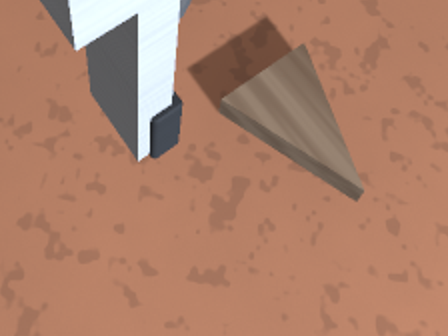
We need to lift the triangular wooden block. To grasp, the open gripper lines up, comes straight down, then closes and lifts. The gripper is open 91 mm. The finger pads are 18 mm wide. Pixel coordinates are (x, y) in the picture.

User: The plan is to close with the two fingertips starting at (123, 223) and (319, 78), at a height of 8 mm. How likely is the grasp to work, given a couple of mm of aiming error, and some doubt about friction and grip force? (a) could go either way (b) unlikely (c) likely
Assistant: a
